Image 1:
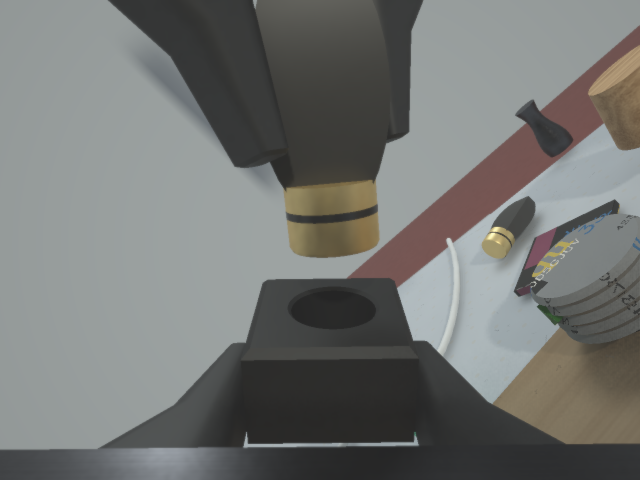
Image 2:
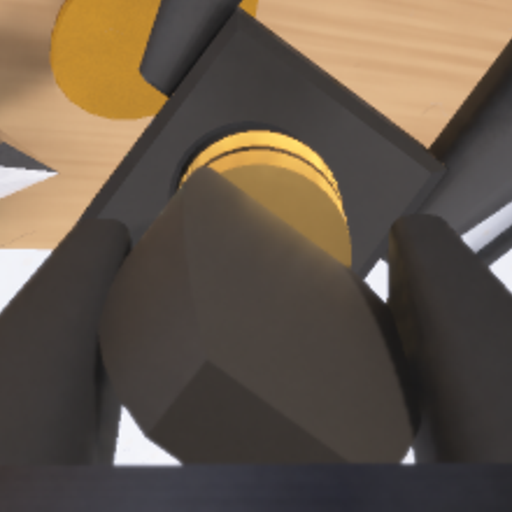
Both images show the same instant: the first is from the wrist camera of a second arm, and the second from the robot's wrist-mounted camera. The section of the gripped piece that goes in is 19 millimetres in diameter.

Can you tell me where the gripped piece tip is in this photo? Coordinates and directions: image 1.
(334, 245)
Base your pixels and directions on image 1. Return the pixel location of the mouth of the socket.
(333, 306)
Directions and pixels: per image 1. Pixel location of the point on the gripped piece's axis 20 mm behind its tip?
(326, 149)
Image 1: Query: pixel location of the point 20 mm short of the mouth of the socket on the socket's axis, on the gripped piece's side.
(332, 221)
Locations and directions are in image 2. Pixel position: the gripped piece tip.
(258, 209)
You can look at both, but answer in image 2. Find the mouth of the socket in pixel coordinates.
(248, 202)
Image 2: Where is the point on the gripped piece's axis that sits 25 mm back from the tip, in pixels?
(260, 298)
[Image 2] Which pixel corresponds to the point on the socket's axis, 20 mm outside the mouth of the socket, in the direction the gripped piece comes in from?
(248, 237)
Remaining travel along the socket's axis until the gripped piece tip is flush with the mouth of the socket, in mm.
15.5 mm
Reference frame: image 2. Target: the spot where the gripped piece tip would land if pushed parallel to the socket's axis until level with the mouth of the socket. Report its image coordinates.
(257, 185)
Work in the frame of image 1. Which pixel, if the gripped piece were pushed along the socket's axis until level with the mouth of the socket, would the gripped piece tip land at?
(335, 311)
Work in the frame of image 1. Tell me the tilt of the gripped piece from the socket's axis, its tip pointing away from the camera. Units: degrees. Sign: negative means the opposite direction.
-6
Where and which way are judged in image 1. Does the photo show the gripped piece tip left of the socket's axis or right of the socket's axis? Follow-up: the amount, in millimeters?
0.4 mm right
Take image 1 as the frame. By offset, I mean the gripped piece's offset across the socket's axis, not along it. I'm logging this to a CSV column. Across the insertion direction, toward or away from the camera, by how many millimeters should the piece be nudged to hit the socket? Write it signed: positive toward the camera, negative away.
-2.4
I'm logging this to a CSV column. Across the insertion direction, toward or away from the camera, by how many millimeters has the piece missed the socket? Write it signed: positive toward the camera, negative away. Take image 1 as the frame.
2.4
